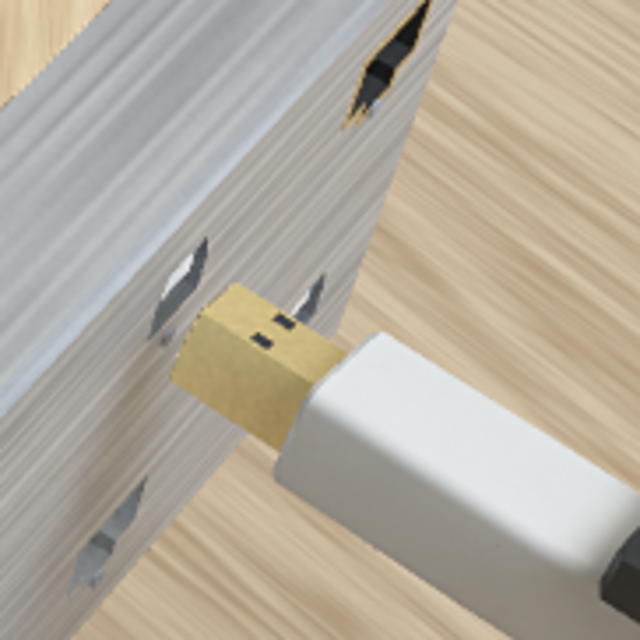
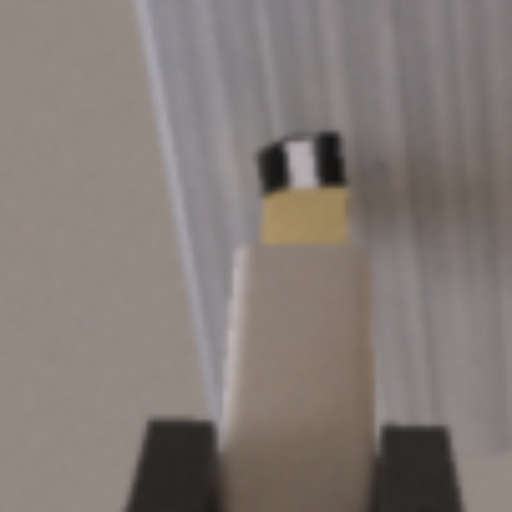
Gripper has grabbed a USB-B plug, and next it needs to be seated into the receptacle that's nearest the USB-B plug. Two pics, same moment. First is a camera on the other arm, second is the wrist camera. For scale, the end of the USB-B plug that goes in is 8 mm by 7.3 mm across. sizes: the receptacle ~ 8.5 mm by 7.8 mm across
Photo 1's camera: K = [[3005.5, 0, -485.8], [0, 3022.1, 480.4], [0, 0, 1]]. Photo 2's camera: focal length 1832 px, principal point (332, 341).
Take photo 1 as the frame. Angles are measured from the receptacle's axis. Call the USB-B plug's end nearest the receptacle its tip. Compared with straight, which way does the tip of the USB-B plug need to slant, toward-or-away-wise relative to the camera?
Toward the camera

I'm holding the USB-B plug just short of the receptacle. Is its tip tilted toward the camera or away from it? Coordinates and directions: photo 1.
Away from the camera.

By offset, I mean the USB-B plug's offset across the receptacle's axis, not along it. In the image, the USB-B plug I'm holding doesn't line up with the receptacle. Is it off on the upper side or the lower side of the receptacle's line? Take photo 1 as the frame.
lower

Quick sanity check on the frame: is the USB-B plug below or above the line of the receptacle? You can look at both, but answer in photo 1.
Below

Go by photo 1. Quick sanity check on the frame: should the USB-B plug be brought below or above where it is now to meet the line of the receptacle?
Above

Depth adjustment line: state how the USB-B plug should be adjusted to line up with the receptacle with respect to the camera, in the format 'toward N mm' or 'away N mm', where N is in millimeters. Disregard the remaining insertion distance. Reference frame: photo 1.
away 2 mm

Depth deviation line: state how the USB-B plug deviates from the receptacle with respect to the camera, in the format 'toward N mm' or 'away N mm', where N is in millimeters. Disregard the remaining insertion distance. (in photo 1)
toward 2 mm

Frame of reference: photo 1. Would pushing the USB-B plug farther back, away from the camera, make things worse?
No

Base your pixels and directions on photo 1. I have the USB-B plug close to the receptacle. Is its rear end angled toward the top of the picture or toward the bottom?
Bottom
